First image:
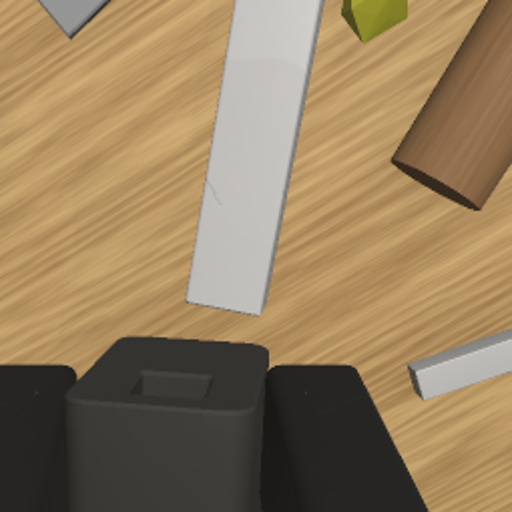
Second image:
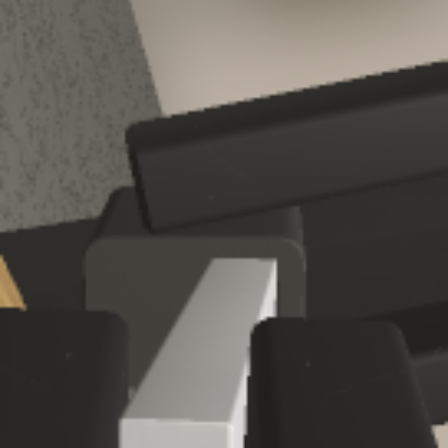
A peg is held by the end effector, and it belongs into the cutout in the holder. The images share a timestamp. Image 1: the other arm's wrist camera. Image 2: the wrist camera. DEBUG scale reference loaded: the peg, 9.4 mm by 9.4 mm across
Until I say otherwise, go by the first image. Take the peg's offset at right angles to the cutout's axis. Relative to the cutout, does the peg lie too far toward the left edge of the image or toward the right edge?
It lies too far toward the right edge.
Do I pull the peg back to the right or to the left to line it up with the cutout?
left
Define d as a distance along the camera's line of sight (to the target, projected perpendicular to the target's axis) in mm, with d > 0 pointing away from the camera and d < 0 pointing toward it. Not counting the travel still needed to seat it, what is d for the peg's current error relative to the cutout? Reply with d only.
-1.1
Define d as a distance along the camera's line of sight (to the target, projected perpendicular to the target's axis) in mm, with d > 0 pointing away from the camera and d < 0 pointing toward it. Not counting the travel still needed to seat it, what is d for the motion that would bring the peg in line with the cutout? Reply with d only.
1.1
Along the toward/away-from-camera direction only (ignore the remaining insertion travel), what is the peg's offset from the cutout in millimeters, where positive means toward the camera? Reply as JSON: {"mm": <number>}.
{"mm": 1.1}
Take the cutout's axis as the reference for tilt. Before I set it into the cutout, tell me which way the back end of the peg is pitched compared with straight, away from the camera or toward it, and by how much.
Away from the camera by 2.0°
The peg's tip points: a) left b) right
a
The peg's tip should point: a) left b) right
b
